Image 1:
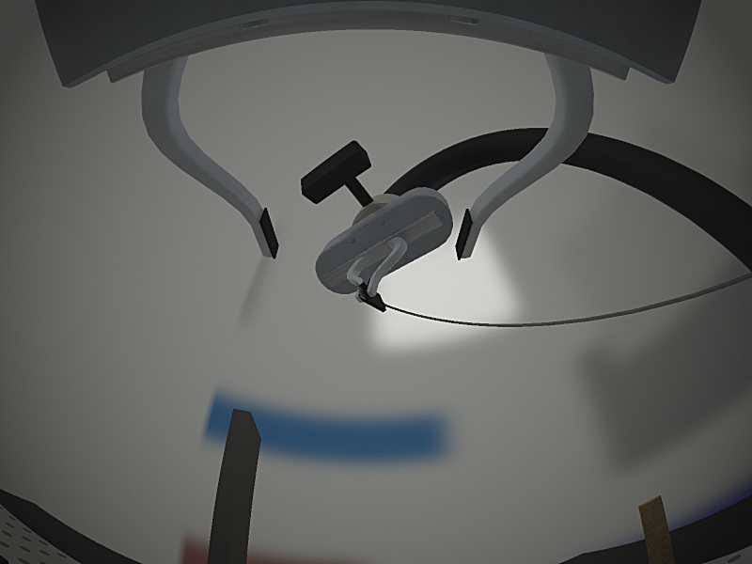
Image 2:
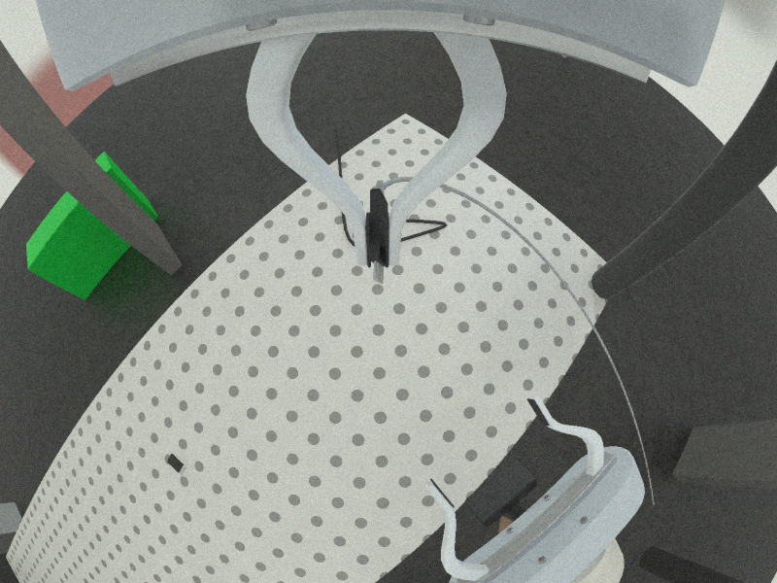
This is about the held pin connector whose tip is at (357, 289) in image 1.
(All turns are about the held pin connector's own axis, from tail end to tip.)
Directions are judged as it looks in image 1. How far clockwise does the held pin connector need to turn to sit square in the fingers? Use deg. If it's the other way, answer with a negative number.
10
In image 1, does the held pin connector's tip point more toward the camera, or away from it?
Toward
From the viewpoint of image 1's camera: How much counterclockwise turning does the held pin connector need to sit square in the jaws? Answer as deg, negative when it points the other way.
-10
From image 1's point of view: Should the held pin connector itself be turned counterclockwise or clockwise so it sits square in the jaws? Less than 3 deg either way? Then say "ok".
Clockwise
